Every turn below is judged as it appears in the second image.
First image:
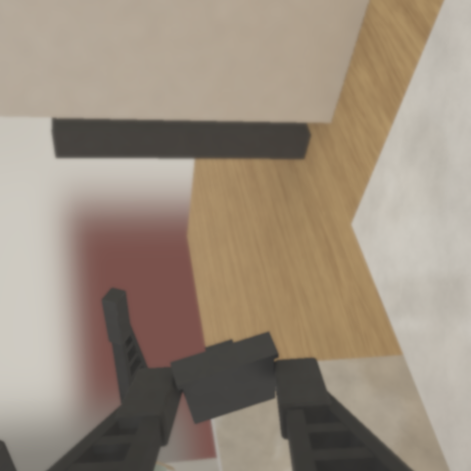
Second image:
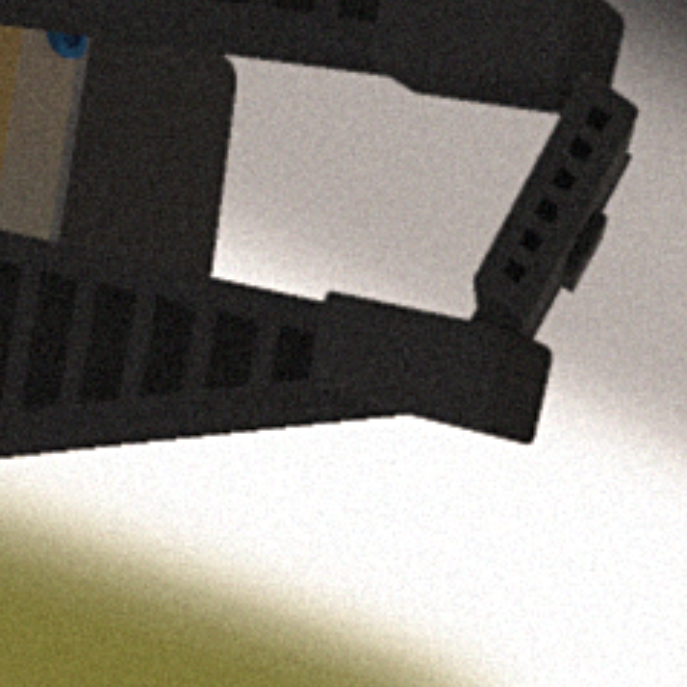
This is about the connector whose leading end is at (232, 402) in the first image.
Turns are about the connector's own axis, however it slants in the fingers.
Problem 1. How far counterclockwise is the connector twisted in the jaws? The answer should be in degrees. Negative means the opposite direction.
-16
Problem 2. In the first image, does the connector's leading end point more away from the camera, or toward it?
Away
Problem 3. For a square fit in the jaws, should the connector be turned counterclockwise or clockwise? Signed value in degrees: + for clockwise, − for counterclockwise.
-16
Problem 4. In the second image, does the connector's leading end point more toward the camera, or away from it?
Toward
